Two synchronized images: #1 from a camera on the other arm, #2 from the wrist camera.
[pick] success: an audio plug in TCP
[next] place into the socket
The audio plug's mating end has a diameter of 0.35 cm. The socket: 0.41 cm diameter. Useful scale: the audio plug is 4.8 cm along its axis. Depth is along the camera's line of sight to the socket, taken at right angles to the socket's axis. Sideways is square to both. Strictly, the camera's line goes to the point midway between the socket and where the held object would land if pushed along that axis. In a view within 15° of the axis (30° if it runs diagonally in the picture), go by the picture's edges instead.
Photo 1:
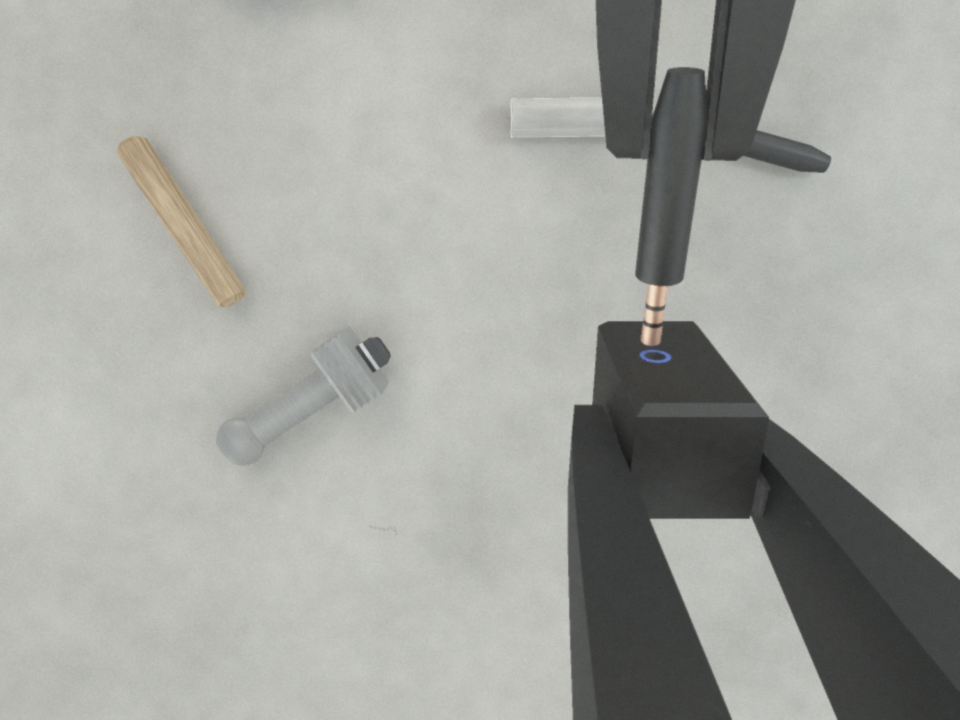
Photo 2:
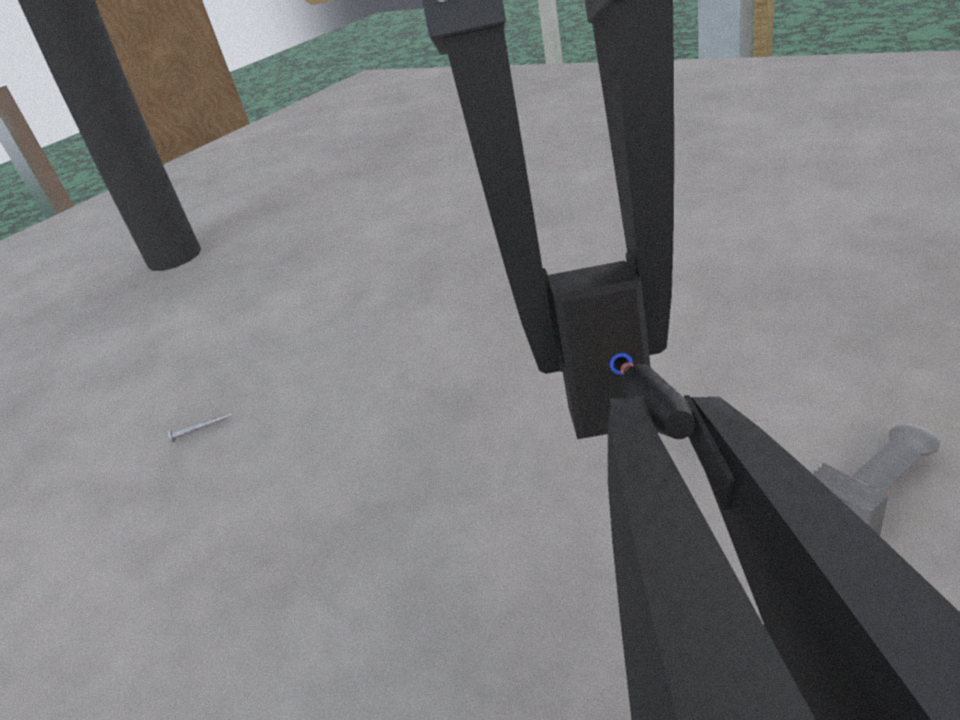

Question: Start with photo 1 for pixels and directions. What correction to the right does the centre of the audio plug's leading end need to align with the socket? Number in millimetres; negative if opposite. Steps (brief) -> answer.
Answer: Tip at (650,342), socket at (655,356)
Gap along the axis ≈ 2.4 mm
Pushed straight in, it lands at (649,354)
Its miss has a component of 6.3 px to the left
Scale that way ≈ 5.48 px/mm
Offset = 6.3 / 5.48 = 1.1 mm
Answer: +1.1
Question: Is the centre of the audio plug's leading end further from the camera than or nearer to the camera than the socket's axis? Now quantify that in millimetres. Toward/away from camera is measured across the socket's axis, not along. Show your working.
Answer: Photo 1: tip at (650,342), socket at (655,356)
Photo 2: tip at (627,369), socket at (621,363)
Let g be the gap along the axis, d the offset away from photo 1's camera, and s the offset to the right in photo 1
s ≈ -1.1 mm
In photo 1 it looks 2.4 mm out along the axis: 0.92 g + 0.39 d = 2.4
In photo 2 it looks 1.9 mm out along the axis: 0.41 g + 0.76 d - 0.5 s = 1.9
Solving: g = 2.4 mm, d = 0.5 mm
Answer: Further, 0.5 mm
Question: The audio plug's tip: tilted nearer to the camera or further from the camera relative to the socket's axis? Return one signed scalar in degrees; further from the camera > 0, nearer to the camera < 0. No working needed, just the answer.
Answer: +9
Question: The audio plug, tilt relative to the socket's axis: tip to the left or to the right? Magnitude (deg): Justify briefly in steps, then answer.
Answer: Tip at (650,342)
30 mm back along its center line: (670,187)
If it were straight, that would be at (668,179)
The difference has a component of 3.6 px to the right
At about 6.2 px/mm, that's 3.6 / 6.2 = 0.6 mm
Its rear end leans asin(0.6 / 30) = 1° that way, so its tip points to the left
Answer: Left, 1°
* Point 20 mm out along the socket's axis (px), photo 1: (666,252)
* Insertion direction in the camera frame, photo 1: [0.00, 0.91, 0.41]
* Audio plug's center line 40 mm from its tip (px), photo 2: (668,413)
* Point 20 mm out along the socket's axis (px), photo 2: (638,396)
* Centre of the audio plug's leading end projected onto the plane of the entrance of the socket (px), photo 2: (625,365)
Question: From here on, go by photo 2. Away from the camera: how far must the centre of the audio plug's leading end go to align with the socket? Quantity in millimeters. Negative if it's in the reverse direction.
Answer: -1.0
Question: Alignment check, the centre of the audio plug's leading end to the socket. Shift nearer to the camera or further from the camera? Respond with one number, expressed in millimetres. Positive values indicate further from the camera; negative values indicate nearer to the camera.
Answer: -1.0
